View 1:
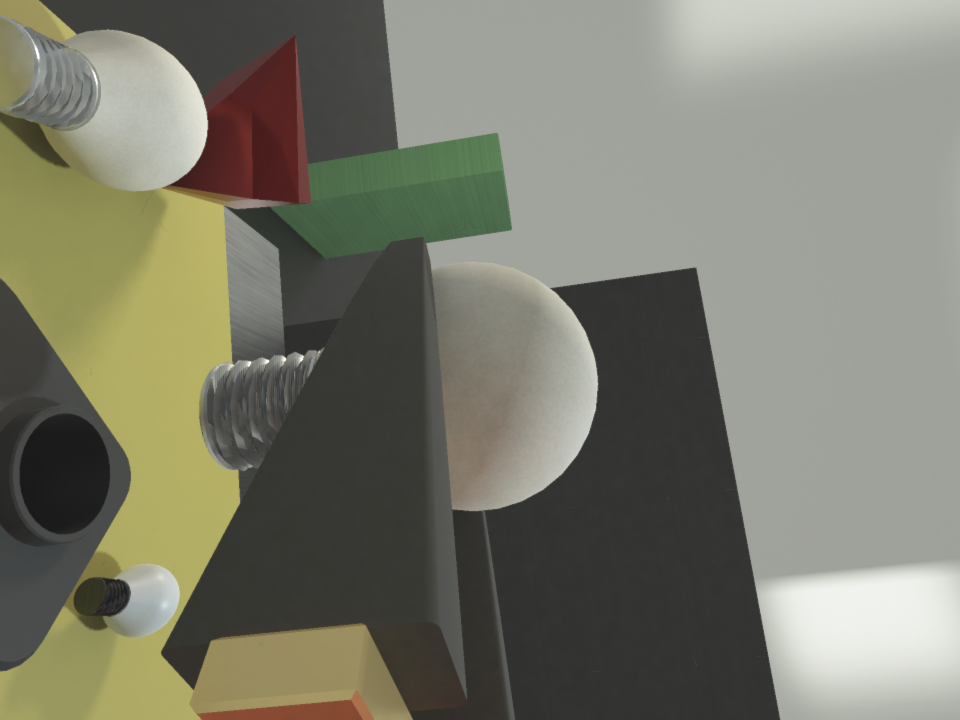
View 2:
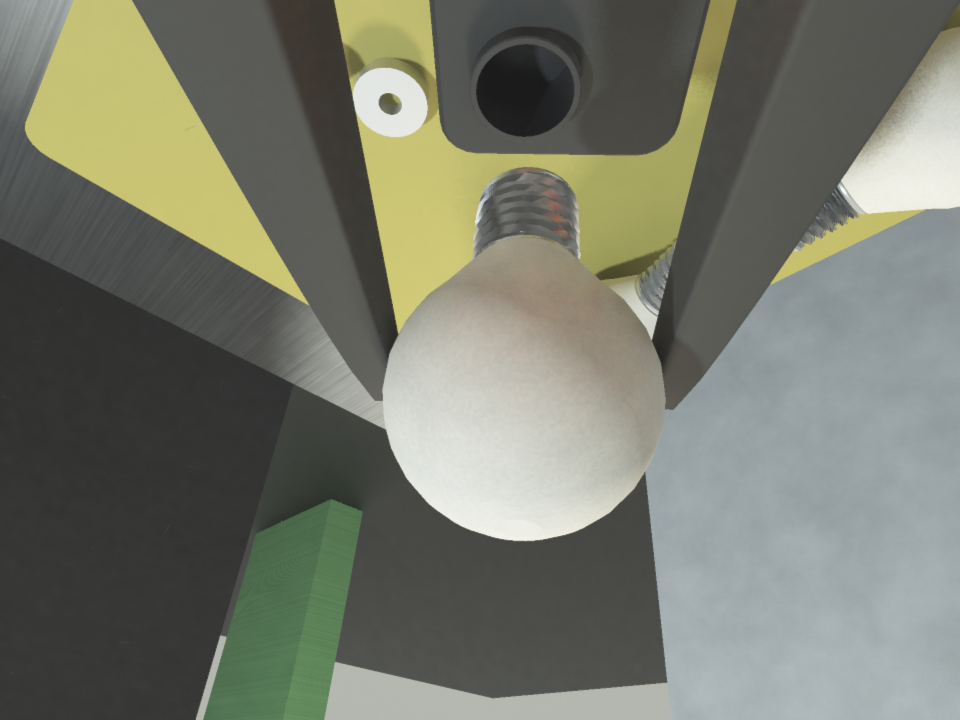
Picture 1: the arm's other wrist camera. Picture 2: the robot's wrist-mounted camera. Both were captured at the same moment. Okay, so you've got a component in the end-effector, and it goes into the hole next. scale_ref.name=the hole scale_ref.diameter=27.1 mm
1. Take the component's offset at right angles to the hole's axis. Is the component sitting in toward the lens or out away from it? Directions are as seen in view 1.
out
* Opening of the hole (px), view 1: (69, 472)
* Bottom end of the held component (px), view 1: (226, 417)
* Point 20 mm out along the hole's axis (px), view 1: (152, 462)
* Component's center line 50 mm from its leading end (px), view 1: (436, 390)
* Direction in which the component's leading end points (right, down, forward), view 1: [-0.99, 0.13, 0.09]
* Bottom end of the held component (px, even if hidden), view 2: (527, 206)
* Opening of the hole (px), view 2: (525, 93)
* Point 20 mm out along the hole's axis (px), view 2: (523, 136)
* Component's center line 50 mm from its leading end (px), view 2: (522, 363)
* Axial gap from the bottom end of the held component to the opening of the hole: 35 mm
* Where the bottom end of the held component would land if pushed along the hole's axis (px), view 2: (529, 128)
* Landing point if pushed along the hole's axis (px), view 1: (88, 435)
